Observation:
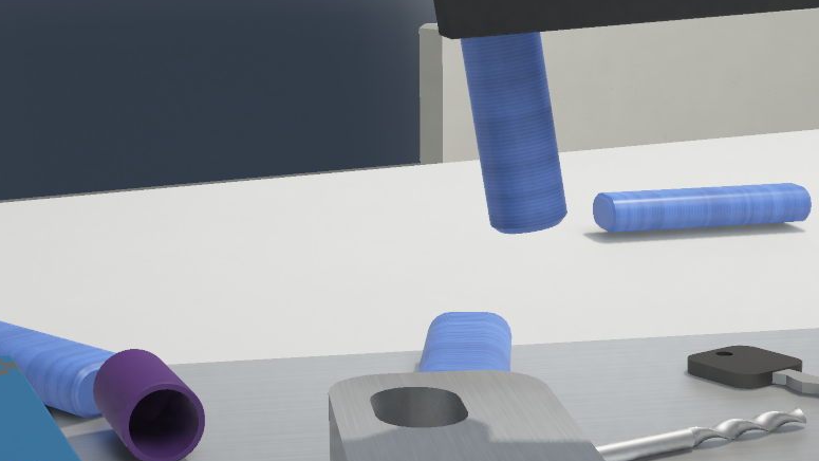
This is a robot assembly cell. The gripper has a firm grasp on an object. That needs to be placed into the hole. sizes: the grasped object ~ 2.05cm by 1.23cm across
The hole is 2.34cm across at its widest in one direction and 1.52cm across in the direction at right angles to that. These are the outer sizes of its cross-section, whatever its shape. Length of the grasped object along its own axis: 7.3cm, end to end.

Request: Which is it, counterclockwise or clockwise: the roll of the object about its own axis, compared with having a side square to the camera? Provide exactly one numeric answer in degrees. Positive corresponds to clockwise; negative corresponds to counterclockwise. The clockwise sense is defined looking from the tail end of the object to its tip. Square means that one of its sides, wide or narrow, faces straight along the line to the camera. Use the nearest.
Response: 1.2
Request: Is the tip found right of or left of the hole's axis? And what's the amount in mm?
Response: 18.1 mm right
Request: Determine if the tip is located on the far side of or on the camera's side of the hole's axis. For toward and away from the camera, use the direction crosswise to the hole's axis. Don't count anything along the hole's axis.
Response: far side
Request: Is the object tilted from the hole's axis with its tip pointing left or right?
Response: right
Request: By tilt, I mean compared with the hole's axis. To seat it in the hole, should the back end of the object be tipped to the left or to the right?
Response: right
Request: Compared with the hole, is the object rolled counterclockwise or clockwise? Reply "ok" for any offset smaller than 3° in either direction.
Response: clockwise
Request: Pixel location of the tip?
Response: (529, 220)
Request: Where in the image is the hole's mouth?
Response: (418, 406)
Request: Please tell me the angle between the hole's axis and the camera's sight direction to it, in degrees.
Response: 73.2
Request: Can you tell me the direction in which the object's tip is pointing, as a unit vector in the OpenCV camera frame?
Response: [0.18, 0.96, 0.21]
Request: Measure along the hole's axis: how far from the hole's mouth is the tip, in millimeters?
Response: 30.6 mm
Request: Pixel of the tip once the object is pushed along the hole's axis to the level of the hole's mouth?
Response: (528, 403)
